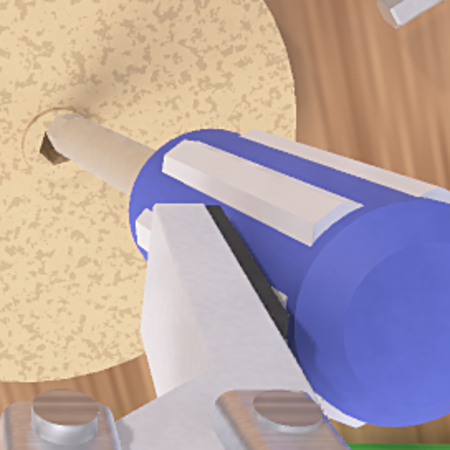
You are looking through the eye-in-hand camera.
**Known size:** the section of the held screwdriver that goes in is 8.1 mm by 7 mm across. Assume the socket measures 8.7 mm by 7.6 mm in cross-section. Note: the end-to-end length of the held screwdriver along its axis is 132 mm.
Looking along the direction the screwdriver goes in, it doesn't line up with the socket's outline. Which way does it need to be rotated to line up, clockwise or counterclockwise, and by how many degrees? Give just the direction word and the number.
counterclockwise 16.4
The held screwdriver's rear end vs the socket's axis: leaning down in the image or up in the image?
up
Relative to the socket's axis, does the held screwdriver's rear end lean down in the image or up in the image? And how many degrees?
9.5 degrees up
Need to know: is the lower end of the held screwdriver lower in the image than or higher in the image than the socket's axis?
higher
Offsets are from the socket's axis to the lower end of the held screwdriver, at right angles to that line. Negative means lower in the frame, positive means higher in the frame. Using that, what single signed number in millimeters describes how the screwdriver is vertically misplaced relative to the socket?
+5.4 mm
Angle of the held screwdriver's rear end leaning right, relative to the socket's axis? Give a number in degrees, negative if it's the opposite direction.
1.1
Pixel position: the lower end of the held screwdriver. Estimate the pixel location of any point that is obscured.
(66, 132)
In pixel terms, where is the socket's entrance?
(59, 145)
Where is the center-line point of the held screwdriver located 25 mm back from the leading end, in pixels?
(99, 150)
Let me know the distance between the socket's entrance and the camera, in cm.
24.4 cm
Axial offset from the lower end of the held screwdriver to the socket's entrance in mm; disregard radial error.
8.7 mm
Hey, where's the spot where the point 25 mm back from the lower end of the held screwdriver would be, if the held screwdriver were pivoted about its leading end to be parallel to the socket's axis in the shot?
(95, 173)
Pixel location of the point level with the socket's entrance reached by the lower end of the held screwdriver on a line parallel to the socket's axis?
(57, 119)
